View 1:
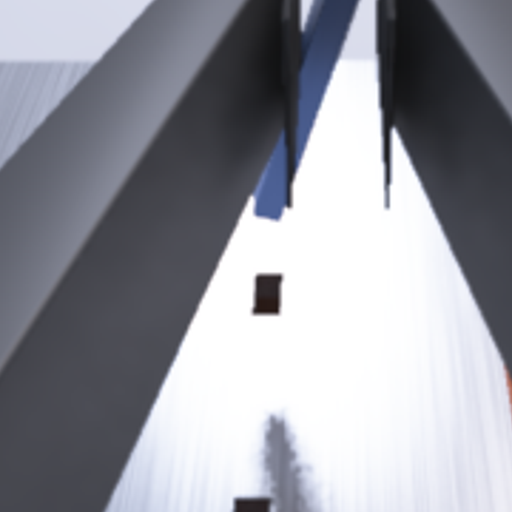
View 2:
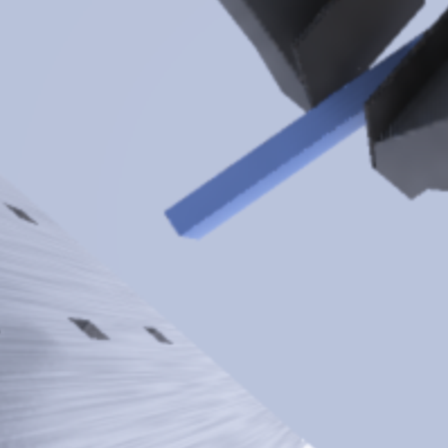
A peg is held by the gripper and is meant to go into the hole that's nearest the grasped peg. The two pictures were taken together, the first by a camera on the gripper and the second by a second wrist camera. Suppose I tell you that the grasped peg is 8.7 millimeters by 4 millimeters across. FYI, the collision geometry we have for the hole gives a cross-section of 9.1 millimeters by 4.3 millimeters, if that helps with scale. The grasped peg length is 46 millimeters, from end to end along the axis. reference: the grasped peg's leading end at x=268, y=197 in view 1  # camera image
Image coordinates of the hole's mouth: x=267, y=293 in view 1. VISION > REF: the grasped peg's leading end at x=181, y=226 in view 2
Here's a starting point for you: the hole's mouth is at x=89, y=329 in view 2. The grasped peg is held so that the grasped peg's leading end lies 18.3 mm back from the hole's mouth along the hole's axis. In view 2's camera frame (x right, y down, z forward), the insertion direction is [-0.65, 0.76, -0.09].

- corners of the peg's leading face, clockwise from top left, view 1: x=255, y=170, x=284, y=177, x=280, y=224, x=250, y=218
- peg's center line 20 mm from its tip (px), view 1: x=307, y=83
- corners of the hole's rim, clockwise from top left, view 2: x=66, y=317, x=88, y=320, x=111, y=340, x=91, y=338
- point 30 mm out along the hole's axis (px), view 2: x=237, y=161
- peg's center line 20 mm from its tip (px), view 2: x=303, y=141
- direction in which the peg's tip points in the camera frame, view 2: [-0.82, 0.56, 0.05]
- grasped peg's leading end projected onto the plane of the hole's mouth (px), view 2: x=88, y=331
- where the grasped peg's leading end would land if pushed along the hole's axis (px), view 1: x=271, y=304
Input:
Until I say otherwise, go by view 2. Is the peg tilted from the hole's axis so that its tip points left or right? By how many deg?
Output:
14 degrees left
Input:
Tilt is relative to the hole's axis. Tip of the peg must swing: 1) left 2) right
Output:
2
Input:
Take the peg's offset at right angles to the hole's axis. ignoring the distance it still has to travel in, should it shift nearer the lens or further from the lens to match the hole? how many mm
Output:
further from the lens, 2.2 mm
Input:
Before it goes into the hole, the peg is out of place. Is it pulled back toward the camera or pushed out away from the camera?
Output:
Pulled back
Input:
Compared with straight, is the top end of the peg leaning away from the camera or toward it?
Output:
Toward
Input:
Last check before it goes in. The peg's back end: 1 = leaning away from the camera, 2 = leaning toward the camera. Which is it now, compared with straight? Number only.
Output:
2
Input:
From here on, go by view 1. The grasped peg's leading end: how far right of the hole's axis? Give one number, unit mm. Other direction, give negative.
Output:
0.5
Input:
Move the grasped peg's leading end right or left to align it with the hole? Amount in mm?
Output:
0.5 mm left
